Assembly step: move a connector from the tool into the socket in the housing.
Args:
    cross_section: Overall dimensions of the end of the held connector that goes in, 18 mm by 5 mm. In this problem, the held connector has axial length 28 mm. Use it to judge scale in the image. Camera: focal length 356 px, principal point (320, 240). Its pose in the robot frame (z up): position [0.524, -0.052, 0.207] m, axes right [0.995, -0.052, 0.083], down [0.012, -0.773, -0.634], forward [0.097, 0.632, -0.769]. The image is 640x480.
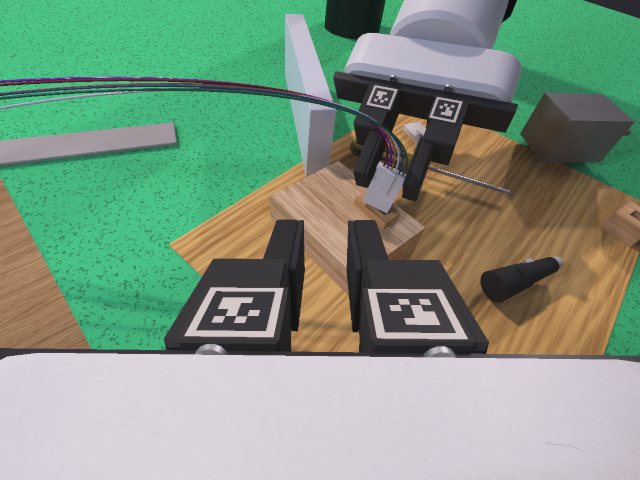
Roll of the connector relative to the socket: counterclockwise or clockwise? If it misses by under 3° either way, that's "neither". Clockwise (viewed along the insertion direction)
counterclockwise

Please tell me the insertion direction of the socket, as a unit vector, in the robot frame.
[0.00, 0.00, -1.00]

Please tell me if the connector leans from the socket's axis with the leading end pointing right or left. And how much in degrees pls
9° left

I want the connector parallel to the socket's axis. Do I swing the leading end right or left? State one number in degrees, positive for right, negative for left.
9

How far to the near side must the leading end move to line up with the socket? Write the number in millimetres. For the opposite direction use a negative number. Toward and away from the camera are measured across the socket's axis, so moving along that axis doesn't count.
-2.4

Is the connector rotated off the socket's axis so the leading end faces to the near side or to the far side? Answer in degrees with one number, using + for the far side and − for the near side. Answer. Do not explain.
-6

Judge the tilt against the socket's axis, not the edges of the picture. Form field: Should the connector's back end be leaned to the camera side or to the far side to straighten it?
The back end should be leaned 6° to the camera side.

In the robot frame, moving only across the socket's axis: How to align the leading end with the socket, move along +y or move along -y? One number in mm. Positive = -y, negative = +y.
-1.8

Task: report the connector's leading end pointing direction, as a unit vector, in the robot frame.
[-0.19, -0.05, -0.98]
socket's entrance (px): (377, 205)
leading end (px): (375, 205)
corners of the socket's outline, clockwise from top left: (364, 199), (370, 195), (390, 211), (385, 215)
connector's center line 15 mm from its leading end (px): (384, 187)
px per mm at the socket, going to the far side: 1.0
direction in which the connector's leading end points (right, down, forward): [-0.26, 0.66, 0.71]
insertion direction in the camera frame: [-0.08, 0.63, 0.77]
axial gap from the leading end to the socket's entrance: 1.6 mm
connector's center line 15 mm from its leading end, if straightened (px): (380, 188)
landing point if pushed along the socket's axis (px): (374, 207)
